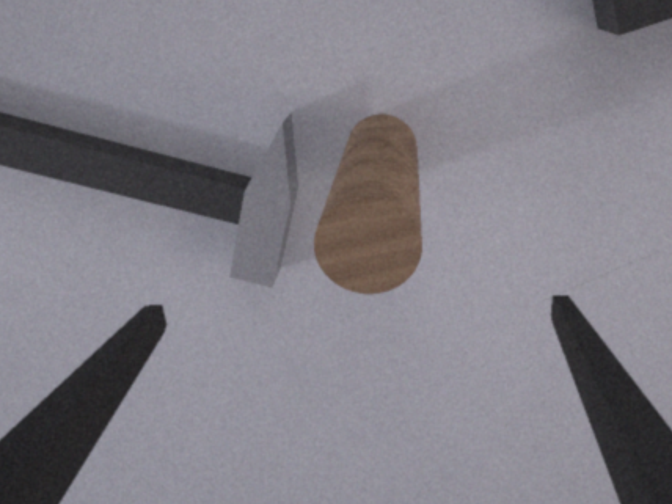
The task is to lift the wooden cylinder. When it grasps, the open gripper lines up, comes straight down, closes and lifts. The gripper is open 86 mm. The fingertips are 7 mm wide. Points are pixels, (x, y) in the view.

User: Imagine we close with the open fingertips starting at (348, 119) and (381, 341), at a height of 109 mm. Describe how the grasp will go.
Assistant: It's held firmly, and lifts cleanly.
